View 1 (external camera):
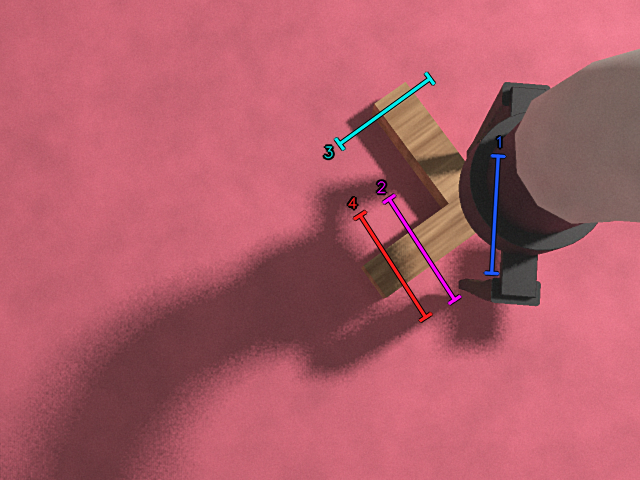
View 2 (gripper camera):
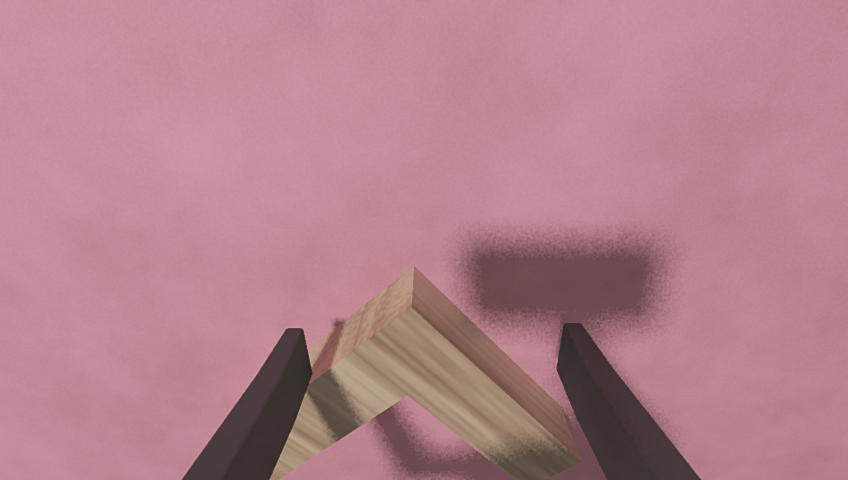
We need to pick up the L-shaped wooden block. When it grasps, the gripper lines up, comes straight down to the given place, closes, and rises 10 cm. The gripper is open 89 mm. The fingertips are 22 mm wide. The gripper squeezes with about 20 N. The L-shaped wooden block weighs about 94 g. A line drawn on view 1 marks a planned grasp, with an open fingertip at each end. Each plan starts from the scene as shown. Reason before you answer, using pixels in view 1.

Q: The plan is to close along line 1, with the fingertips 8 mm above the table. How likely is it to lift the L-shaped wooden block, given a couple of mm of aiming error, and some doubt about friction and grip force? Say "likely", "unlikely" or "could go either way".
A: Open fingertips: [491, 273] and [498, 156]
Way in: clear.
The fingers overlap it by 20 mm from their tips.
They only catch its edge, so the first finger pushes it aside.
Answer: unlikely

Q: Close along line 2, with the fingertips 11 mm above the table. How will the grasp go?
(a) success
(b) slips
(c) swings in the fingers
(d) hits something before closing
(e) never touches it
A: Open fingertips: [389, 199] and [454, 299]
Way in: clear.
The fingers overlap it by 17 mm from their tips.
Width at the pads: 29 mm
Once gripped, the pads press on it head-on.
Weight: about 94 g
Center of mass: [427, 196], 39 mm horizontally from the middle of where it's gripped
The pads can hold that.
Answer: a
